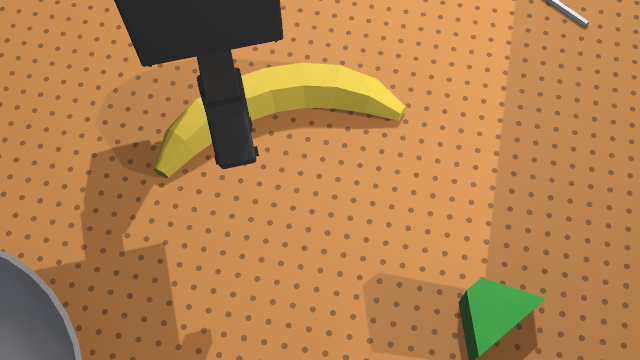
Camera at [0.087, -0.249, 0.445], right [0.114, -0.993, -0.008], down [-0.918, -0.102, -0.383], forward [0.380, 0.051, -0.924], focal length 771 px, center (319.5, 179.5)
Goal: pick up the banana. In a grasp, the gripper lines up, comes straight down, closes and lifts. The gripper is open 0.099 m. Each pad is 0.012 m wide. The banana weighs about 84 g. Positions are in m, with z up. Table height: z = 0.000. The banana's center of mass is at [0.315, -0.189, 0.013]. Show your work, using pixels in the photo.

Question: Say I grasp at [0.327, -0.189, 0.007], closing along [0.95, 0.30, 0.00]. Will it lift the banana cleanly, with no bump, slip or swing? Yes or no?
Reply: Open fingertips: [263, 25] and [289, 157]
Their height above the table: 0.007 m
Way in: clear.
The fingers overlap it by 0.021 m from their tips.
Width at the pads: 0.032 m
Once gripped, the pads press on it head-on.
Weight: about 84 g
Center of mass: [272, 101], 0.008 m horizontally from the middle of where it's gripped
The pads can hold that.
Answer: Yes
